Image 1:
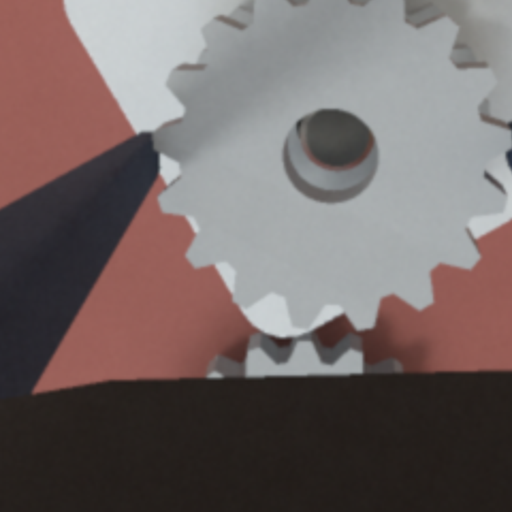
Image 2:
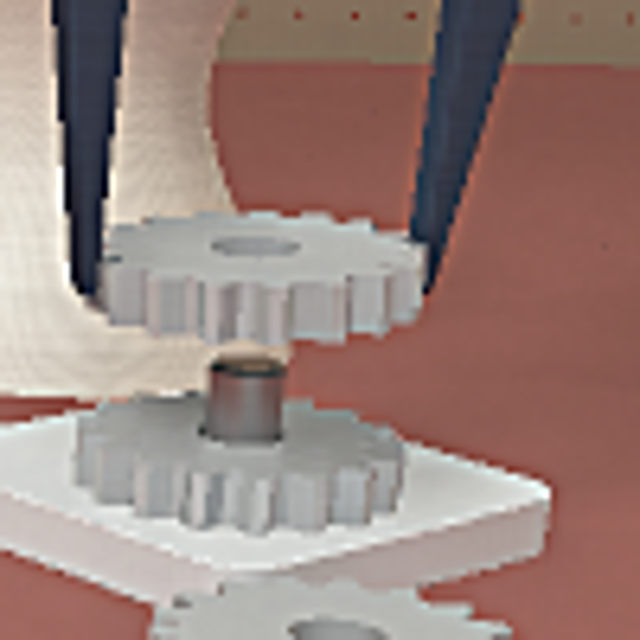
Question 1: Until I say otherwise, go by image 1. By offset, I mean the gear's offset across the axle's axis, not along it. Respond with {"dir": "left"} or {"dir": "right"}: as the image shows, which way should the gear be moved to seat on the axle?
{"dir": "right"}

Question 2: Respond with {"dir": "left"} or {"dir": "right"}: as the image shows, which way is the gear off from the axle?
{"dir": "left"}

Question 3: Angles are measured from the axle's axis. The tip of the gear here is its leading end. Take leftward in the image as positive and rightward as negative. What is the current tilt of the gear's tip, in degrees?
-3°

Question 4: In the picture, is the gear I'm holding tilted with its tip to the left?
No
